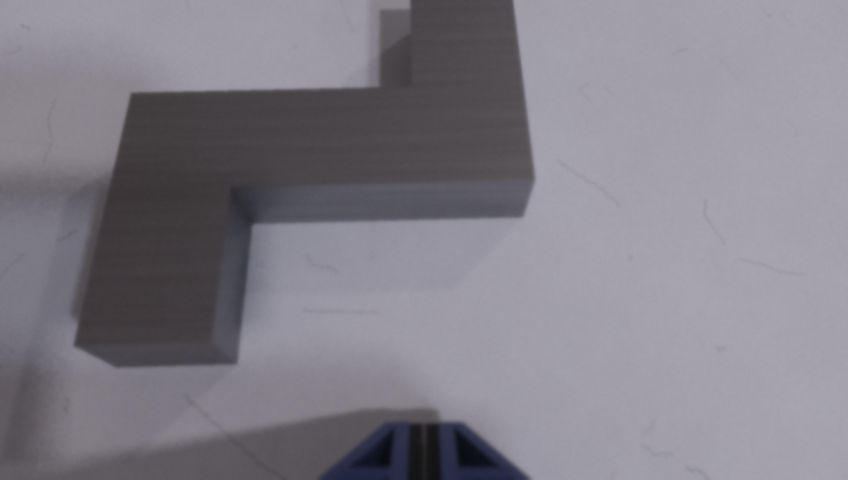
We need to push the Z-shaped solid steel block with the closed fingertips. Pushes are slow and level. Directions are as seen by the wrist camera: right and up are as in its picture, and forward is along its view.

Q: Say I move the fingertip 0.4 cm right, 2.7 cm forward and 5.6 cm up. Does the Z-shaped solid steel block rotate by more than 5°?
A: Yes
